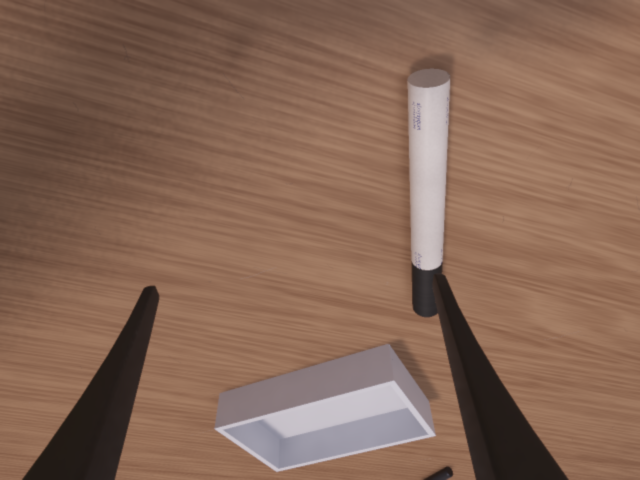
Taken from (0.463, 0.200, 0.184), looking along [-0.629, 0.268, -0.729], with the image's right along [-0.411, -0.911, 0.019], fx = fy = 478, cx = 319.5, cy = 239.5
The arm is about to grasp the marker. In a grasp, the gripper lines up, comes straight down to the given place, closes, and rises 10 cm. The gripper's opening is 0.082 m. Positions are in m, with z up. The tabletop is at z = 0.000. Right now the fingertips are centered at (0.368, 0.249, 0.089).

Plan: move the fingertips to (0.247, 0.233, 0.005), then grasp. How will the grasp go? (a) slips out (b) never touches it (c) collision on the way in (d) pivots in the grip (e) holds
e

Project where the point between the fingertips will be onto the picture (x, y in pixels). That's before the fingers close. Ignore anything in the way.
(414, 292)

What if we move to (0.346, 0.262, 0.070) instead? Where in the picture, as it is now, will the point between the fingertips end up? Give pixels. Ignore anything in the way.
(291, 292)

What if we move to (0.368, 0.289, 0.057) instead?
(199, 250)

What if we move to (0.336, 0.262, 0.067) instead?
(302, 301)

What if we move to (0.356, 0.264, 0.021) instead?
(278, 192)
